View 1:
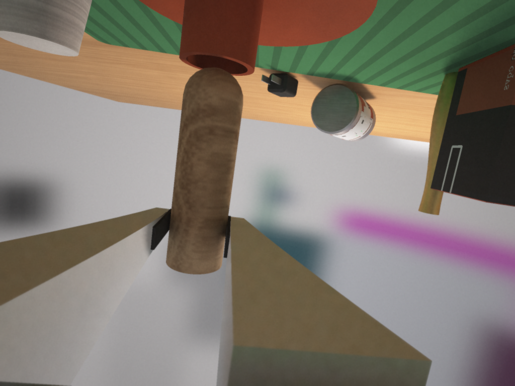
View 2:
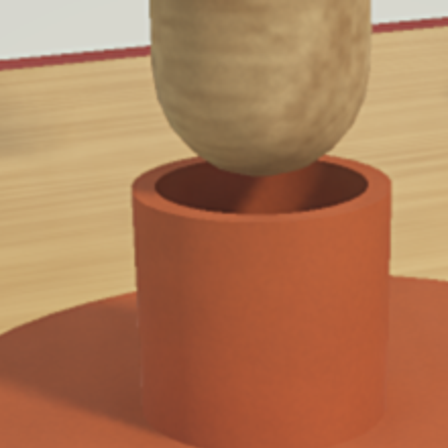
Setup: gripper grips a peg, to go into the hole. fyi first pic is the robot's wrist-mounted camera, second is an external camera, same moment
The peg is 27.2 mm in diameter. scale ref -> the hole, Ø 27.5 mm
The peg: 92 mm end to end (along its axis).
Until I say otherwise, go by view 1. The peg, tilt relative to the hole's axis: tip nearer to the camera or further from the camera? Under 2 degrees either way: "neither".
neither
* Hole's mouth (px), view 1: [217, 65]
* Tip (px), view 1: [217, 69]
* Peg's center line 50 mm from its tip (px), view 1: [204, 178]
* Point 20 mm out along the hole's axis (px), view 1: [212, 110]
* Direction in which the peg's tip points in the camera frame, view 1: [0.14, -0.98, -0.15]
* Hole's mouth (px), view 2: [261, 183]
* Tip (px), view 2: [262, 170]
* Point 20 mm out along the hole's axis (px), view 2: [259, 23]
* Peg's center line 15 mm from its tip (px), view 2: [261, 51]
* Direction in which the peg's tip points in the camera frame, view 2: [0.01, 0.89, 0.45]
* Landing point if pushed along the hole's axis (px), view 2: [262, 183]
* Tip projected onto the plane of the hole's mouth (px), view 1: [217, 65]
